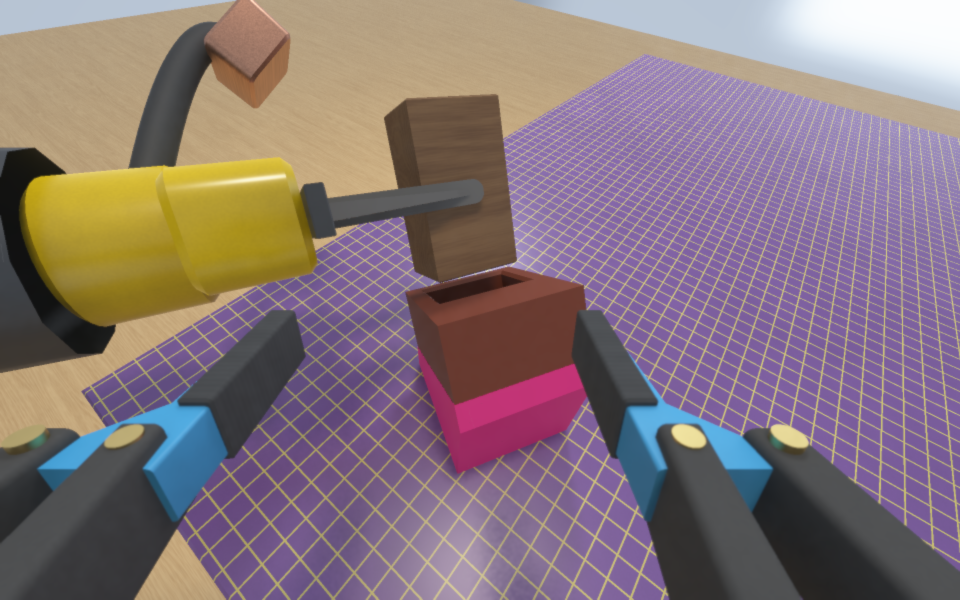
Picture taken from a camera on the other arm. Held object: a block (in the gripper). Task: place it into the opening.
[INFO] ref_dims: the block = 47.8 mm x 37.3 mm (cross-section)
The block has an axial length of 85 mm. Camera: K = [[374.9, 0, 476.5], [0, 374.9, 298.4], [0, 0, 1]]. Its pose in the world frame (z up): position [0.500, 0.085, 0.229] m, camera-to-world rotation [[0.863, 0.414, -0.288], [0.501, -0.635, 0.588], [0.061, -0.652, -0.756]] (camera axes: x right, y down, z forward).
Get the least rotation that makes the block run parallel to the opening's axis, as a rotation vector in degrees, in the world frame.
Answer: [-2, -3, 0]

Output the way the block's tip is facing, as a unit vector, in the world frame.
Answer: [0.43, -0.35, -0.84]

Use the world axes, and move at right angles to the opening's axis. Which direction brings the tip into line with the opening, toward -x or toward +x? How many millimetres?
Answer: 2 mm +x

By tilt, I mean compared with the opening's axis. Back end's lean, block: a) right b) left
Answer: a

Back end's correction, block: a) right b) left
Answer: b

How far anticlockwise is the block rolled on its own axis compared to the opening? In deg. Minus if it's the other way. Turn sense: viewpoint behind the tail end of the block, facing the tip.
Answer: 8

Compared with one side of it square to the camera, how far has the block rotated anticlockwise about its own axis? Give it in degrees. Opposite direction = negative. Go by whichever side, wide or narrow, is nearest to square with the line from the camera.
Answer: 25

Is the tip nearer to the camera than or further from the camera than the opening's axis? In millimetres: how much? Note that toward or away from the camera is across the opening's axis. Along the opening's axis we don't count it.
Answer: Unclear from this view: probably between 9 mm nearer and 3 mm further. A closer look or another angle would help.

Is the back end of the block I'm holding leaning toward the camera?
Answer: Yes.

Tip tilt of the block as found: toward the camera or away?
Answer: As found, the tip is tilted 3° away from the camera.

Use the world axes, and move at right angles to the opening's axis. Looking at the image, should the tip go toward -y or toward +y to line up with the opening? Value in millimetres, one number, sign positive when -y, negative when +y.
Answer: -3
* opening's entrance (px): [474, 285]
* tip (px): [464, 267]
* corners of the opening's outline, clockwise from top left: [425, 289], [500, 271], [529, 279], [441, 302]
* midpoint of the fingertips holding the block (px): [464, 194]
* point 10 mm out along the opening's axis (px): [471, 268]
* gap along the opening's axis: 11 mm
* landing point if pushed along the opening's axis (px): [468, 286]
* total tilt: 3°
